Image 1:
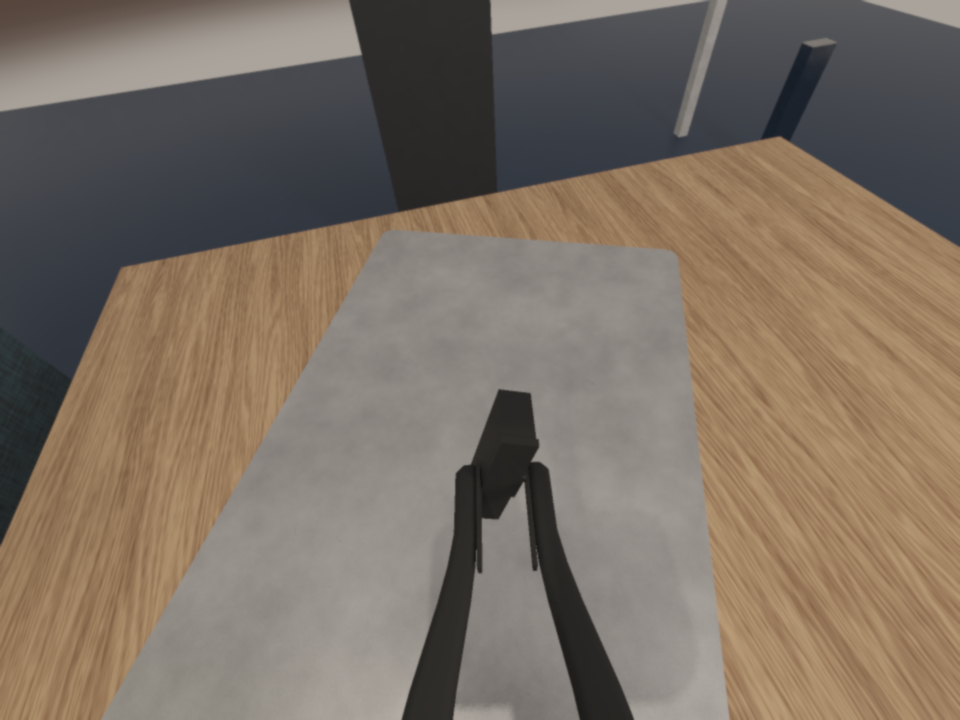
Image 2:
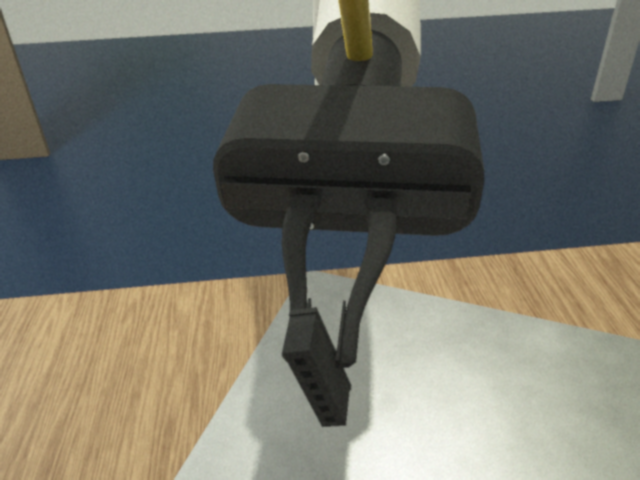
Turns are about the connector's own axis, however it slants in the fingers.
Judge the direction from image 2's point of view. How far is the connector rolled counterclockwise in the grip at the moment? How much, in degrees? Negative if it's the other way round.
15.4
